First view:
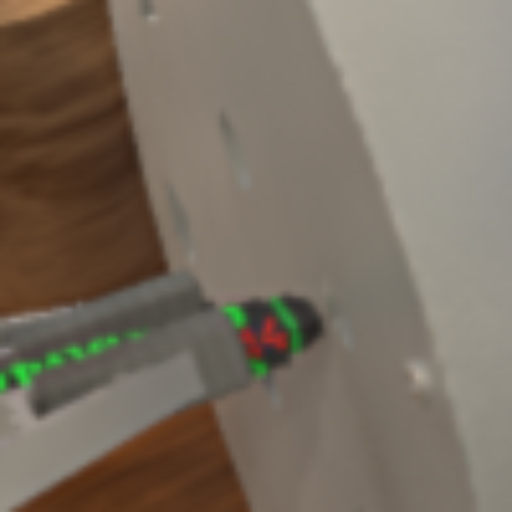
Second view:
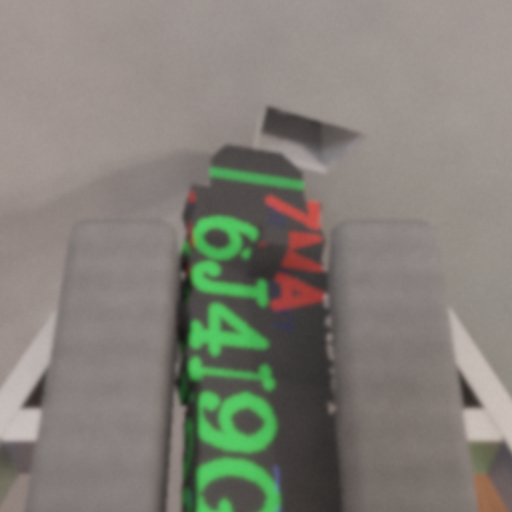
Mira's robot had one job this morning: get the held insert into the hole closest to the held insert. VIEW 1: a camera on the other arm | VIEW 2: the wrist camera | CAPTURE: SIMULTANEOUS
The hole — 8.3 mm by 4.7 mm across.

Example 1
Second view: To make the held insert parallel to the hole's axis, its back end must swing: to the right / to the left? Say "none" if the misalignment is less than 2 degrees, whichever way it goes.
none

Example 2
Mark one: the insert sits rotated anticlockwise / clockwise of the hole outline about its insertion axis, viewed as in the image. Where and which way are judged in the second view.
anticlockwise

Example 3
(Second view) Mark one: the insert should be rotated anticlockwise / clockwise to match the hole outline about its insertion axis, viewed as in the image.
clockwise

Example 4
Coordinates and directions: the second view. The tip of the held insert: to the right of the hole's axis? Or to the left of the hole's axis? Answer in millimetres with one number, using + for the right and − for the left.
-4.3

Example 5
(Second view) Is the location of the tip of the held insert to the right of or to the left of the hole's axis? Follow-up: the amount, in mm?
4.3 mm left
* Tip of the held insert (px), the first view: (317, 317)
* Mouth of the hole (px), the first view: (340, 321)
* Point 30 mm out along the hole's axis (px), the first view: (80, 400)
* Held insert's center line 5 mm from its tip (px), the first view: (275, 330)
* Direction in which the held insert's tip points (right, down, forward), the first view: [0.89, -0.31, 0.33]
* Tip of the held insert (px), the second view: (250, 158)
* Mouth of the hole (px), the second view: (303, 142)
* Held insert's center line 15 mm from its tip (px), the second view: (254, 322)
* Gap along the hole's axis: 1.4 mm
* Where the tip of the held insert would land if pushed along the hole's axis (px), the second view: (249, 145)
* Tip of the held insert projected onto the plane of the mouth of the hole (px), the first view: (329, 314)
